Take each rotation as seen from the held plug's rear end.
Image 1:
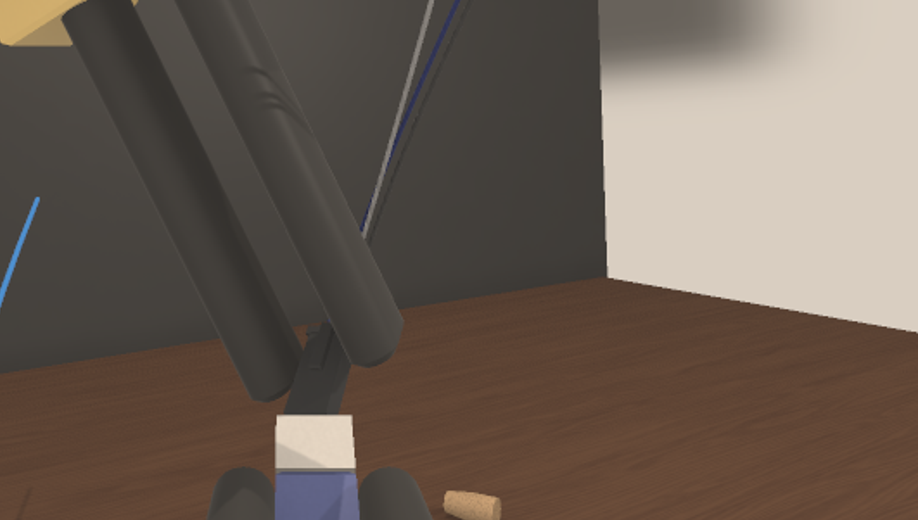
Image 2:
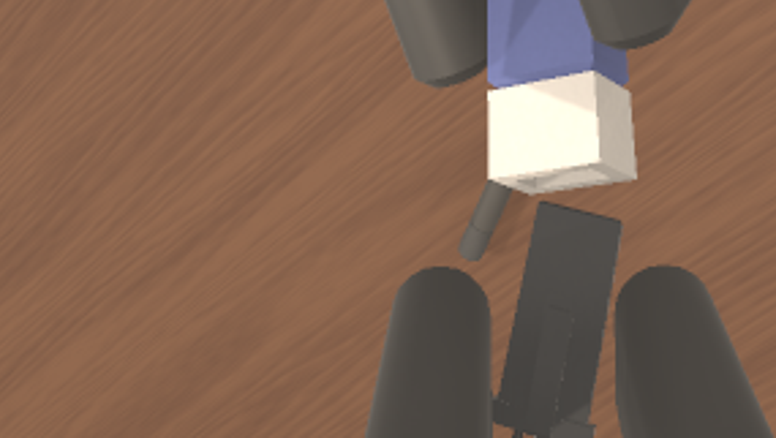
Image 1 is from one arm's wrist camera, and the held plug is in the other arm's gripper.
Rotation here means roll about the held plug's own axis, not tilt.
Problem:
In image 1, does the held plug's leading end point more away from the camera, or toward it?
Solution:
Toward
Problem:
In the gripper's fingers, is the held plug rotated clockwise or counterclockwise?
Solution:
Counterclockwise
